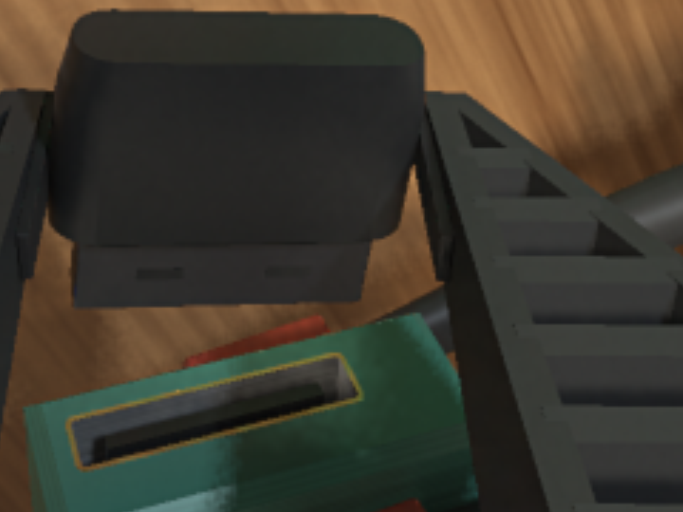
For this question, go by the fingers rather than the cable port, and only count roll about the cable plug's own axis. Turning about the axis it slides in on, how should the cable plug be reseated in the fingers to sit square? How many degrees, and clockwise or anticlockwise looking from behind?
9 degrees clockwise
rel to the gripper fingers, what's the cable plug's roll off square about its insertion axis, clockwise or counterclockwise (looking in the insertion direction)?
counterclockwise
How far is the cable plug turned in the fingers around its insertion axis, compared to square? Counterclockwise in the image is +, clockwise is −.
9°
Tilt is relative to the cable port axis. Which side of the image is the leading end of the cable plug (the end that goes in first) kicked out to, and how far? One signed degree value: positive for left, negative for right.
6°
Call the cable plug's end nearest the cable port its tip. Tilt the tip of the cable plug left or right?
Right
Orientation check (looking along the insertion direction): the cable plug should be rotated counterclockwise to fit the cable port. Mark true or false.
True
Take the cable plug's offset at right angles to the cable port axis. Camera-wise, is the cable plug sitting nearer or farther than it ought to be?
farther
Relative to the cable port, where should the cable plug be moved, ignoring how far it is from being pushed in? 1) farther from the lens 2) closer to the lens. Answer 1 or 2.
2
